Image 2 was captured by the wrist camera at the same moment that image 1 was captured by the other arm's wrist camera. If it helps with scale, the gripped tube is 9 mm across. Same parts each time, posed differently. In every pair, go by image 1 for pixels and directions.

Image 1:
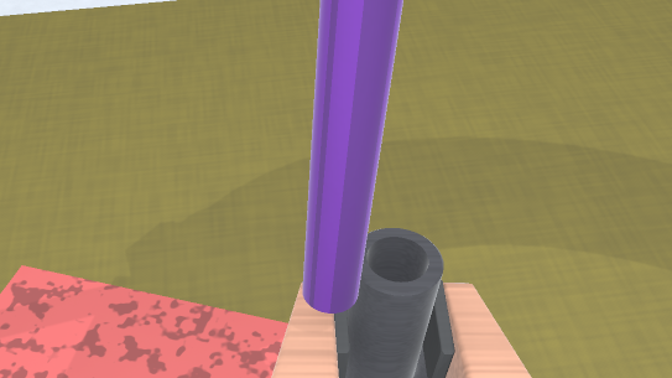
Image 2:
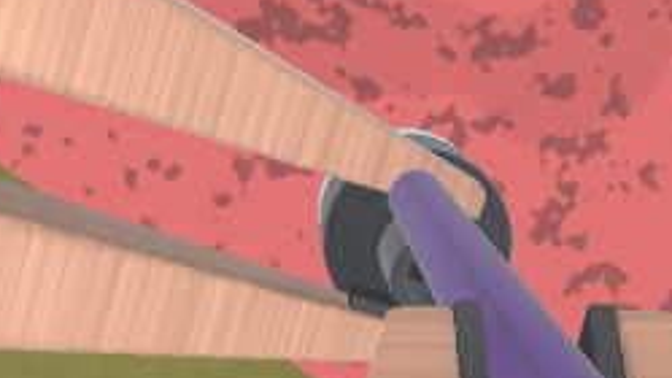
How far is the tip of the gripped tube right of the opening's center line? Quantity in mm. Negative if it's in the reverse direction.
-10
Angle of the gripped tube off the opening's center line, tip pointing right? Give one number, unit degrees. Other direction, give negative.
0.0

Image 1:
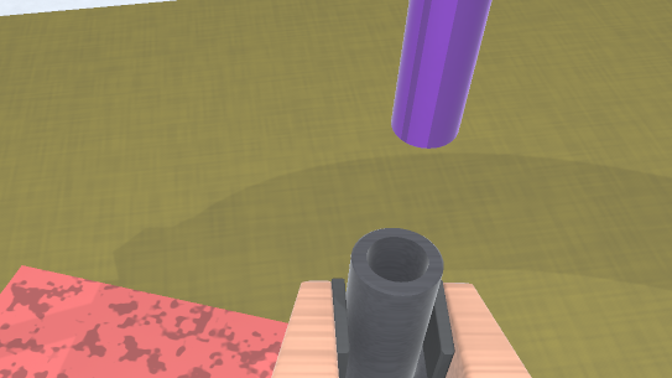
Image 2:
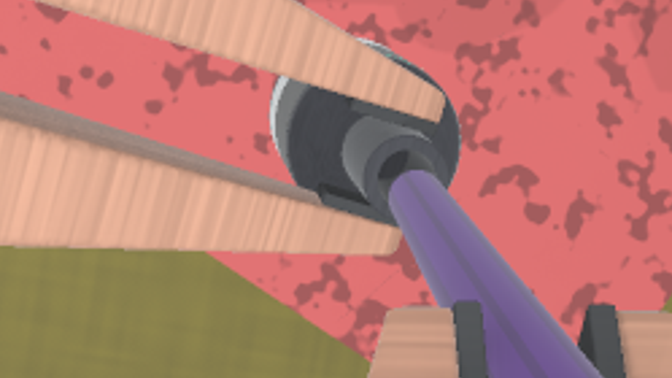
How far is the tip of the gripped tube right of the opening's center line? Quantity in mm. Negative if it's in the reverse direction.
0
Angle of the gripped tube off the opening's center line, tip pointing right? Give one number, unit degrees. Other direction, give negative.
0.2

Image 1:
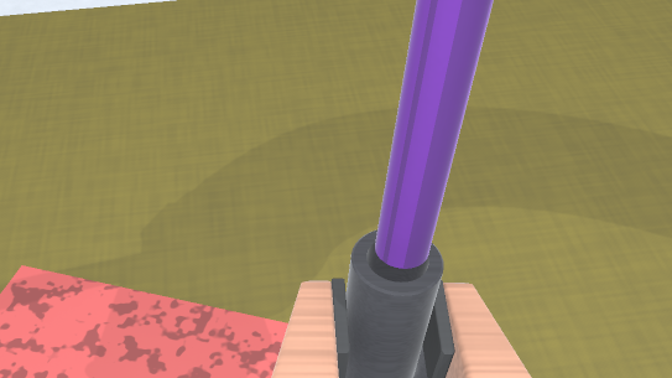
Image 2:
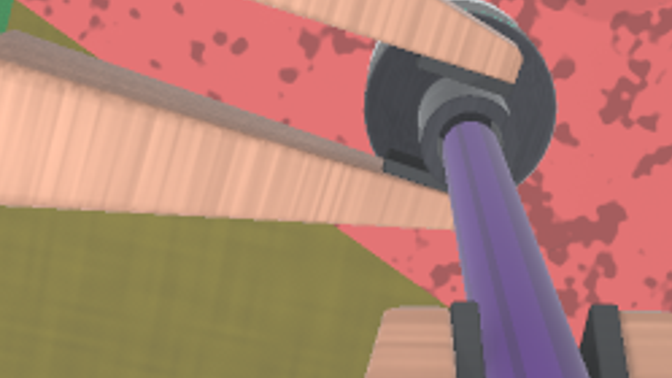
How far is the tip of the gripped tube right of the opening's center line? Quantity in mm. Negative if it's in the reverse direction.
0
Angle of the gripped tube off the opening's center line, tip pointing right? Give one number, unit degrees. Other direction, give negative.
-0.1

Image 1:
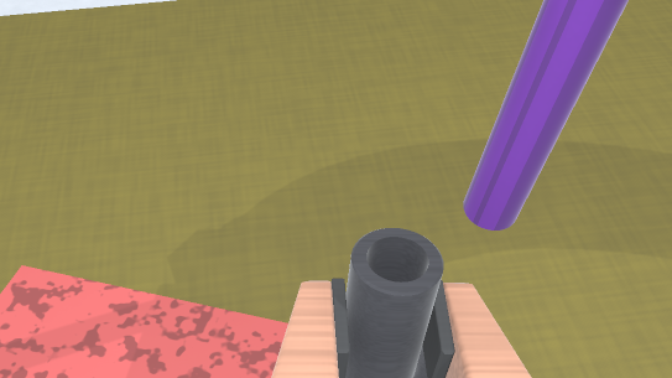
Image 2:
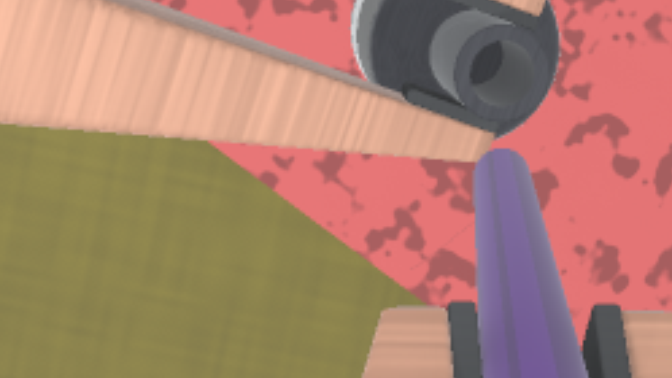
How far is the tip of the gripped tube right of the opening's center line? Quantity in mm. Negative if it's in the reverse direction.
13
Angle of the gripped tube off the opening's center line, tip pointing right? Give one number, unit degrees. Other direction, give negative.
-3.8

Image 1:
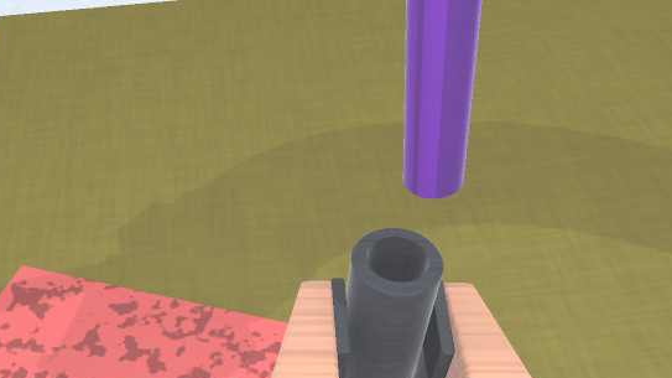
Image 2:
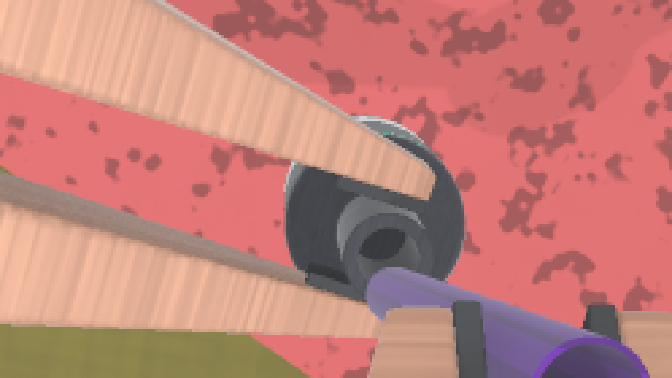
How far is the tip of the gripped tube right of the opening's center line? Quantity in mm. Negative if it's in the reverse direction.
3
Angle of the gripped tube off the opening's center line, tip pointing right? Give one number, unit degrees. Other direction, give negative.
7.4
